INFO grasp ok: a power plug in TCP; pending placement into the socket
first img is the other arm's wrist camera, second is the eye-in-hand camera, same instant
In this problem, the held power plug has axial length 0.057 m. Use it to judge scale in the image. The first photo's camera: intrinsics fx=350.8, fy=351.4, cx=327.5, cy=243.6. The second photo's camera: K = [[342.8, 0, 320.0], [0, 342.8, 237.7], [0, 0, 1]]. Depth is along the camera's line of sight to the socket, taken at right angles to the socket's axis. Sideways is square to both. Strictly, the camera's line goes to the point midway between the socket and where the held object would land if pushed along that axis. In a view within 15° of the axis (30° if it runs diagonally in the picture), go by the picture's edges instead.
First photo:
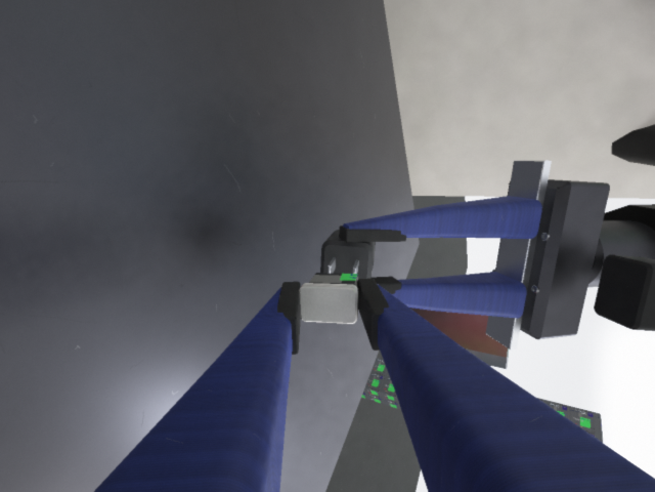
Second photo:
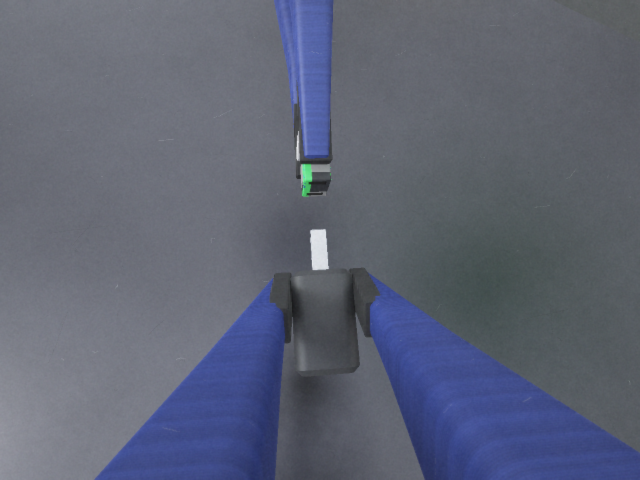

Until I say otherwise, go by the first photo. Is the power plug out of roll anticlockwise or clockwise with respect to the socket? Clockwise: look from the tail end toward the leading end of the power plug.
Anticlockwise
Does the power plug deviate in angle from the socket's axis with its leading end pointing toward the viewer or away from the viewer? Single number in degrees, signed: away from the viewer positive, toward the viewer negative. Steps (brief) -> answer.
Leading end at [341, 273]
50 mm back along its center line: [351, 250]
If it were straight, that would be at [352, 250]
The difference has a component of 0.1 px away from the viewer
At about 1.51 px/mm, that's 0.1 / 1.51 = 0.1 mm
Its tail end leans asin(0.1 / 50) = 0° that way
Answer: 0
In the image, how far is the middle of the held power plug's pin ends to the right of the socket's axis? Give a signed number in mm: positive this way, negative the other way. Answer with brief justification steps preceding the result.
Leading end at [341, 273], socket at [337, 285]
Gap along the axis ≈ 20.6 mm
Pushed straight in, it lands at [335, 286]
Its miss has a component of 1.3 px to the left
Scale that way ≈ 2.24 px/mm
Offset = 1.3 / 2.24 = 0.6 mm
Answer: -0.6
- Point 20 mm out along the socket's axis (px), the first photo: [342, 272]
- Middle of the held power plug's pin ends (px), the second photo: [317, 233]
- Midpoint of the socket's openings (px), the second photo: [315, 188]
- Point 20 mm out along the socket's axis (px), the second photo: [318, 231]
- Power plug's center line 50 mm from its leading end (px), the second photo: [325, 353]
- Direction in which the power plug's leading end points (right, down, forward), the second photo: [-0.07, -0.97, 0.24]
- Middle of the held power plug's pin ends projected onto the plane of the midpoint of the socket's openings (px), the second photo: [314, 189]
